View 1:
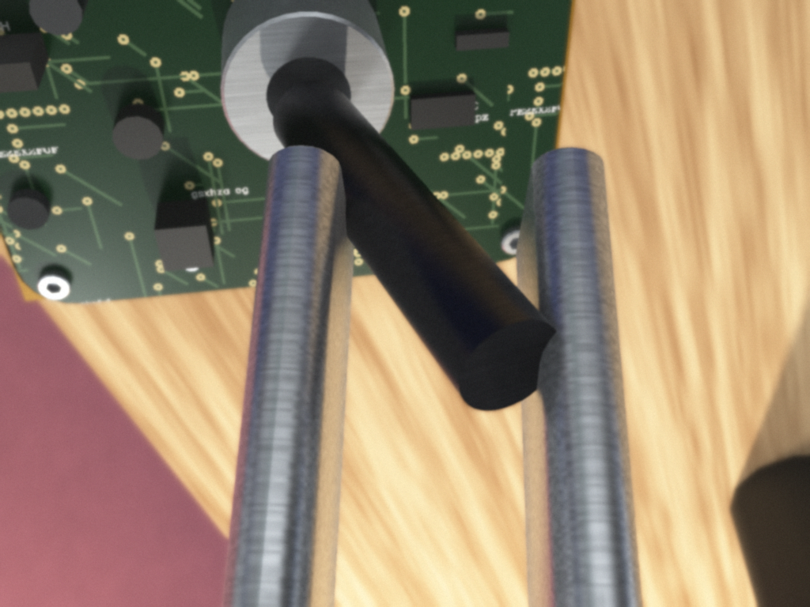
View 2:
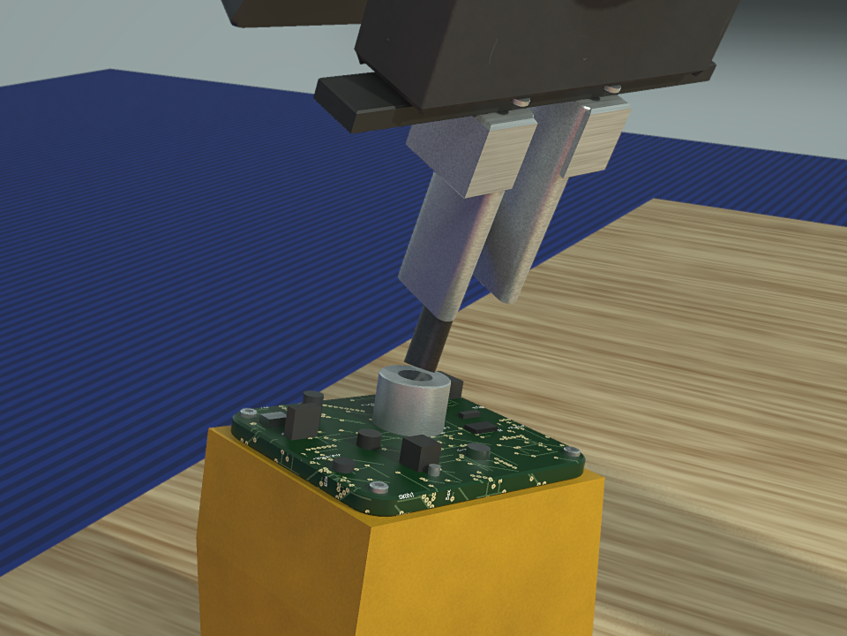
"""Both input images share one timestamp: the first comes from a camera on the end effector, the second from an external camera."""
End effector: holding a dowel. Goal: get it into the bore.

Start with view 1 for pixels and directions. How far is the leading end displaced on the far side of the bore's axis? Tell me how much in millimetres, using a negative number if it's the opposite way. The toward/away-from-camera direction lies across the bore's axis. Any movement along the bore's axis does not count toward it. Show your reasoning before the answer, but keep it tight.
View 1: leading end at x=311, y=117, bore at x=308, y=96
View 2: leading end at x=419, y=367, bore at x=415, y=375
Let g be the gap along the axis, d the offset away from view 1's camera, and s the offset to the right in view 1
s ≈ 0.0 mm
In view 1 it looks 2.4 mm out along the axis: 0.46 g + 0.89 d = 2.4
In view 2 it looks 2.5 mm out along the axis: 0.96 g - 0.19 d + 0.19 s = 2.5
Solving: g = 2.8 mm, d = 1.2 mm
Final answer: 1.2

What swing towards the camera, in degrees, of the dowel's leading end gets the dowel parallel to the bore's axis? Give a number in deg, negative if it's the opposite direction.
1

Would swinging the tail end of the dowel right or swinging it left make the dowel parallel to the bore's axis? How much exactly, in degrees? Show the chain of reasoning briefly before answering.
Leading end at x=311, y=117
30 mm back along its center line: x=417, y=250
If it were straight, that would be at x=330, y=272
The difference has a component of 89.5 px right
At about 10.49 px/mm, that's 89.5 / 10.49 = 8.5 mm
Its tail end leans asin(8.5 / 30) = 16° that way, so its leading end points left
Final answer: 16° left

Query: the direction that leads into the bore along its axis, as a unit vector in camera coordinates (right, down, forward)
[-0.14, -0.65, 0.75]

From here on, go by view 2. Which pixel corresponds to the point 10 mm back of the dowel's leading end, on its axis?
x=430, y=334

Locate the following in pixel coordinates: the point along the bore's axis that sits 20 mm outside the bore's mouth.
x=425, y=308

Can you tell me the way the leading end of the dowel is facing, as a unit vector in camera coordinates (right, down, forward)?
[-0.33, 0.94, 0.01]

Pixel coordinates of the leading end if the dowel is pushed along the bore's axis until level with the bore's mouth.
x=417, y=376

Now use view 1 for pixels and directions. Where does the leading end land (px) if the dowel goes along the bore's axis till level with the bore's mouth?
x=309, y=105

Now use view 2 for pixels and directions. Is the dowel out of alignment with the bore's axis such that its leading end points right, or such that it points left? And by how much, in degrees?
11° left

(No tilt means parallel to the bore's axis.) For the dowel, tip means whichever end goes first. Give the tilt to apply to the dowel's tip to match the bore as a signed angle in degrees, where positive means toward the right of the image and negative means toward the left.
+11°

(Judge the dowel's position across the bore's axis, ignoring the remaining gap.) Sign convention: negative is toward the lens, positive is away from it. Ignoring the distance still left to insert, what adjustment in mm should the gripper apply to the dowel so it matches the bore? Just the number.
0.9

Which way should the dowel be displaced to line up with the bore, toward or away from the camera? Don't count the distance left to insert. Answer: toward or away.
away
